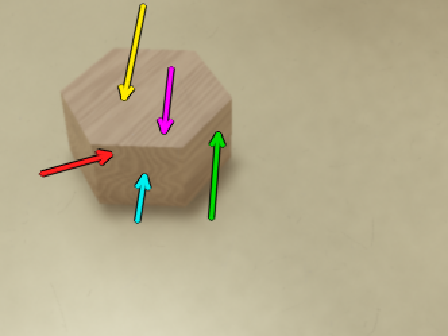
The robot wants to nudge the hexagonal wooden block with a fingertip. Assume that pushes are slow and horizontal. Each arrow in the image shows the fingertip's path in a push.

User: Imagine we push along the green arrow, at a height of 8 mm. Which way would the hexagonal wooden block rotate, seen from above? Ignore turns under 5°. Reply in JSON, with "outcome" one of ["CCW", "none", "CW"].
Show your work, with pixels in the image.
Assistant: The push goes from (211, 218) to (218, 134).
In the image, it goes mostly up.
The center of mass is at (148, 124). Projected to the push's height, it's at (149, 142).
The push's line passes right of the center of mass.
Pushing up, right of the center of mass, turns it counterclockwise.
Answer: {"outcome": "CCW"}
